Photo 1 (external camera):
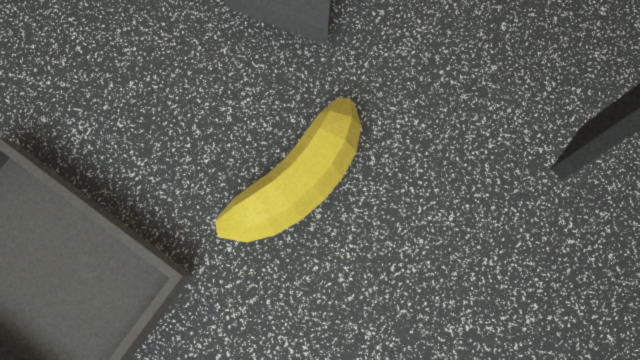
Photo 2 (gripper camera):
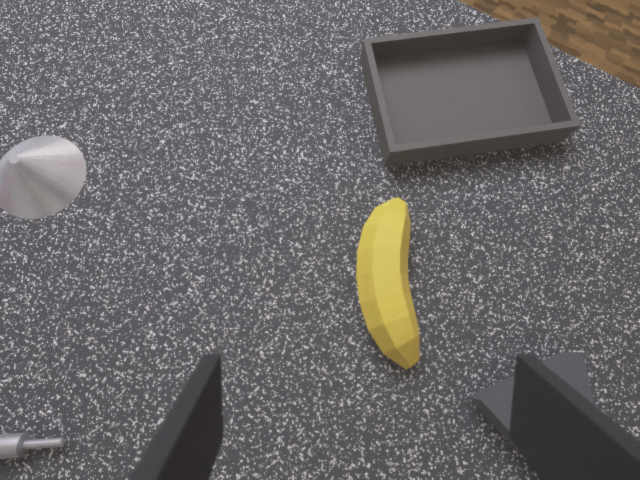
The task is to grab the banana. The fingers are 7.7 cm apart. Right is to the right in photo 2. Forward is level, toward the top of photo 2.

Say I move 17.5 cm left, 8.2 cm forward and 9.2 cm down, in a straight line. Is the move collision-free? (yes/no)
yes
